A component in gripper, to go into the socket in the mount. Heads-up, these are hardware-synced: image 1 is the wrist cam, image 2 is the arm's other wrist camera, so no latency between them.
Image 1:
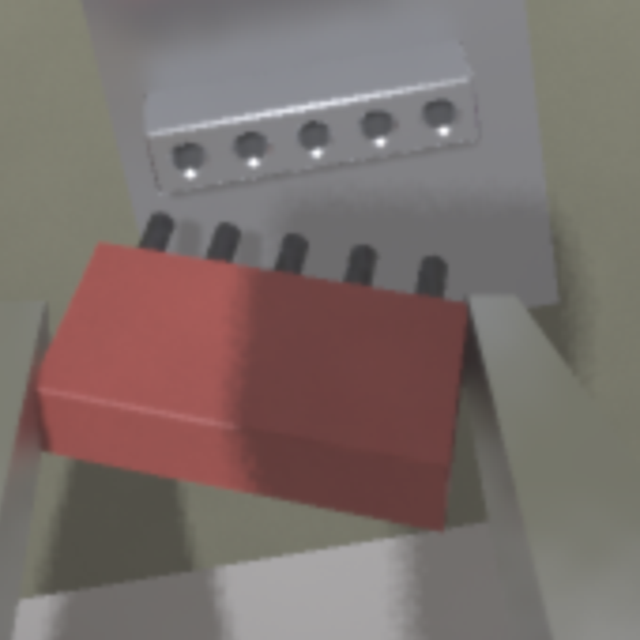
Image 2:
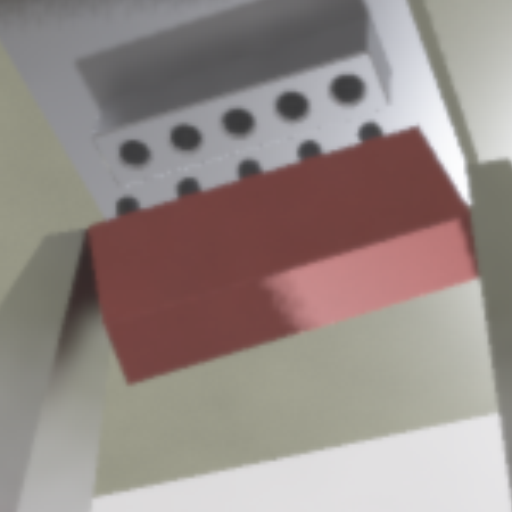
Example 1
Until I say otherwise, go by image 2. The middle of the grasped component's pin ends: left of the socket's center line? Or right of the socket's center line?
Right

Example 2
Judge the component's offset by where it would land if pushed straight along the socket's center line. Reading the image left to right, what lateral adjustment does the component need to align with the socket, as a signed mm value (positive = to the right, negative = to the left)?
-2.4 mm

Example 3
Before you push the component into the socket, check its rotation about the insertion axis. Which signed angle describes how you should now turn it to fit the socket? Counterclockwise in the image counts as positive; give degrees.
+9°

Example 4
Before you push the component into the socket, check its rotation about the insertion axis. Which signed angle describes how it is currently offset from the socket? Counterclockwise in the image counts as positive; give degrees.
-9°

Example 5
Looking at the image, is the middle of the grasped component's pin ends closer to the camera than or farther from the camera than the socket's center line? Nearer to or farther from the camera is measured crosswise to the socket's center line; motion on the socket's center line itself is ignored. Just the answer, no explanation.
Closer

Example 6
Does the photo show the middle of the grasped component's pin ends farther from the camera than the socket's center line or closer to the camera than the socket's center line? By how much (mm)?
Closer, 4.0 mm

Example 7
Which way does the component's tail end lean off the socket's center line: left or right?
Right

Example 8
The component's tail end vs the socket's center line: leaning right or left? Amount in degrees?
Right, 14 degrees

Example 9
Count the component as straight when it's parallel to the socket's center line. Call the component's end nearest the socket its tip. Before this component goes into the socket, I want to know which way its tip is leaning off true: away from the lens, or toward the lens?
Away from the lens
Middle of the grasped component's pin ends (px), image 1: x=295, y=243
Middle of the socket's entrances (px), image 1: x=314, y=138
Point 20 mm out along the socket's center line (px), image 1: x=330, y=247
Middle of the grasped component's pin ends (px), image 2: x=248, y=169
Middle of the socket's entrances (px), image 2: x=237, y=123
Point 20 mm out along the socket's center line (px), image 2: x=222, y=211
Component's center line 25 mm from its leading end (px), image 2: x=288, y=277
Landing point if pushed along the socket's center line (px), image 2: x=258, y=102
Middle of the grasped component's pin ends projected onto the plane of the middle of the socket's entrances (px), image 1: x=285, y=158
